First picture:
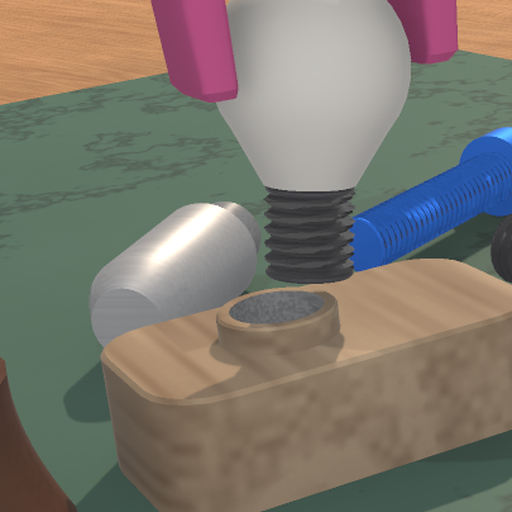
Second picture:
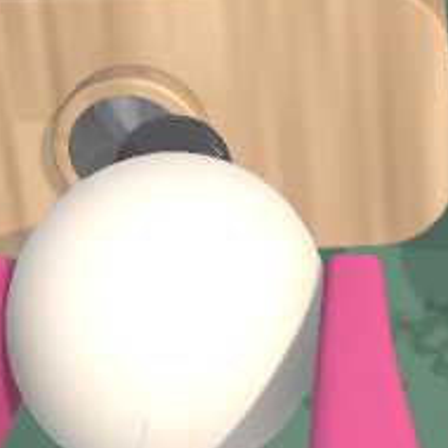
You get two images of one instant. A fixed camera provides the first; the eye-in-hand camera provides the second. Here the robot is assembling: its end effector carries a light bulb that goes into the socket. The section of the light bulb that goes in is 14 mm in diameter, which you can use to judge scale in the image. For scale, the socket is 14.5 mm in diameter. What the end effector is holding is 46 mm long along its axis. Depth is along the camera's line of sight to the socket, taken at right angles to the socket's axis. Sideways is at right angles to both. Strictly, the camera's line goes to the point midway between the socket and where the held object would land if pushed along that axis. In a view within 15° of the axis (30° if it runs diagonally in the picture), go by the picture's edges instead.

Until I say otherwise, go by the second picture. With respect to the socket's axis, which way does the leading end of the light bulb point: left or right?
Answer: Left
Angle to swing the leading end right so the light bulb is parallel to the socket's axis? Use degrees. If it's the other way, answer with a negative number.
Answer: 6.8
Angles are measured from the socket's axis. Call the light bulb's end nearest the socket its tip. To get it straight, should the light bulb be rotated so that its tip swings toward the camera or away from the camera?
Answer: Toward the camera
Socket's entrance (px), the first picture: (276, 306)
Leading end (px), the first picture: (309, 274)
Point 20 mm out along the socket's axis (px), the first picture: (260, 179)
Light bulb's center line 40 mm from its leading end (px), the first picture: (310, 8)
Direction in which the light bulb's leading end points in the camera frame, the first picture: [-0.03, 0.97, 0.23]
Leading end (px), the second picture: (173, 166)
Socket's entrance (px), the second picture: (129, 150)
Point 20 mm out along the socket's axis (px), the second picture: (93, 240)
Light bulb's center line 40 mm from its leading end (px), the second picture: (168, 363)
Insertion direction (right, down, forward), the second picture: [0.00, -0.33, 0.94]
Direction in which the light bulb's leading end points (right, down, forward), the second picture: [-0.15, -0.28, 0.95]
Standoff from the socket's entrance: 3.8 mm
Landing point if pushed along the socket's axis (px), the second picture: (178, 151)
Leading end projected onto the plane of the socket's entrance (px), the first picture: (312, 298)
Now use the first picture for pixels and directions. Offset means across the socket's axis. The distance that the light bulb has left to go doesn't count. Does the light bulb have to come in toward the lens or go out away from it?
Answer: in
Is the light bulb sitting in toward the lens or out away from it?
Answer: out
